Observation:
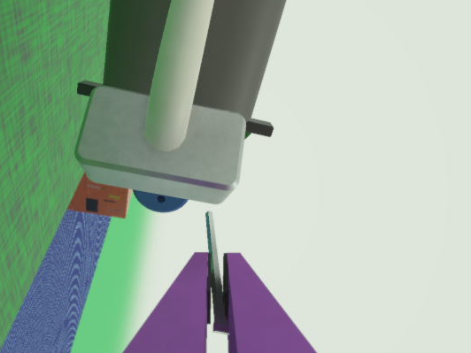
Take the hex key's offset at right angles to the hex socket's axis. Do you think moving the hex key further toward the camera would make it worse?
No
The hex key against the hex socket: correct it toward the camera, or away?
toward the camera
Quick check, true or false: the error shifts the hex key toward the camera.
False
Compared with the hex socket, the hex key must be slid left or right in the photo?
Left
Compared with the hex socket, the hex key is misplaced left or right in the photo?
Right
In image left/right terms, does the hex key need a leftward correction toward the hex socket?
Yes
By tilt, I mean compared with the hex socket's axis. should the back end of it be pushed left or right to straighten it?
left
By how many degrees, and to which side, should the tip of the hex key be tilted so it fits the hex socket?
2° to the right
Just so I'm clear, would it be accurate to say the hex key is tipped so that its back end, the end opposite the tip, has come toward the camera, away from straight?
Yes
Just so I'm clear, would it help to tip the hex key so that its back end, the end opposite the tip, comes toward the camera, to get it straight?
No
